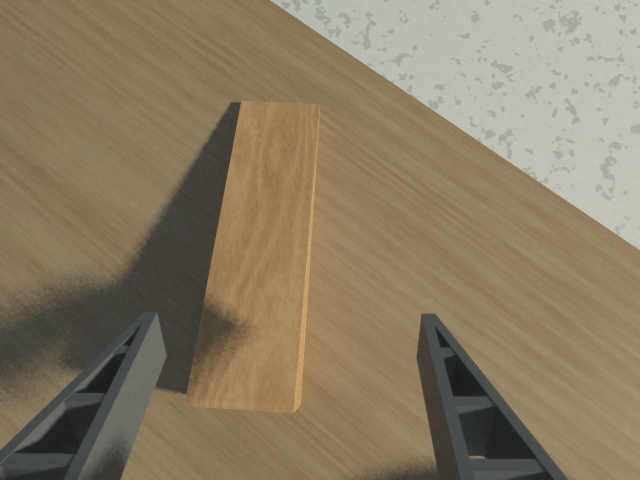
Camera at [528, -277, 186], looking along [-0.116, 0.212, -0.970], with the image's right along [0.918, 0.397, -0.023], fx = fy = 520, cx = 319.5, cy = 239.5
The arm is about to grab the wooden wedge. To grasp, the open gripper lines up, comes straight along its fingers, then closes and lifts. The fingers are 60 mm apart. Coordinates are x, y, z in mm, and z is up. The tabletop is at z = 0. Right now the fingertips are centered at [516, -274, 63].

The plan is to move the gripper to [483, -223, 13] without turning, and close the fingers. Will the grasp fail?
No

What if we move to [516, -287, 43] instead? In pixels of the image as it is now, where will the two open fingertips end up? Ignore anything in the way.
[163, 385] and [388, 387]

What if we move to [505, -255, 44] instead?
[182, 263] and [396, 264]
